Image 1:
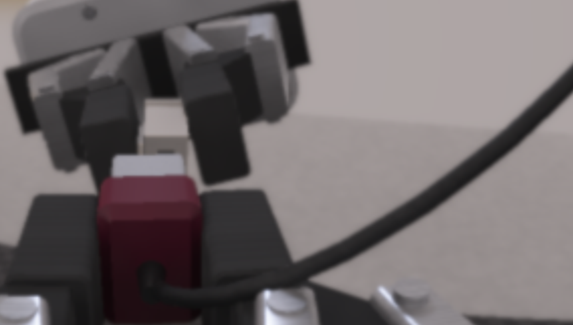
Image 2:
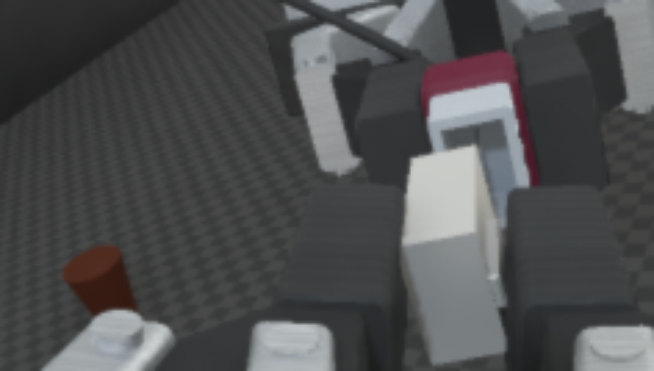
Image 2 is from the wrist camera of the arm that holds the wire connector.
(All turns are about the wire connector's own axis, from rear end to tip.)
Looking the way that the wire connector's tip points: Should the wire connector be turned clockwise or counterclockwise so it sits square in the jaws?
clockwise

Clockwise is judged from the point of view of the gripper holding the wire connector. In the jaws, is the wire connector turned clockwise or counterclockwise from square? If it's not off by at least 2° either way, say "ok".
counterclockwise

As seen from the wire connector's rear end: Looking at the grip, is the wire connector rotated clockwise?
no

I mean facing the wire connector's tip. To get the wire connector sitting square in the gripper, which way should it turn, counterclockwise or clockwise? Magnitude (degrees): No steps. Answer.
14.4° counterclockwise
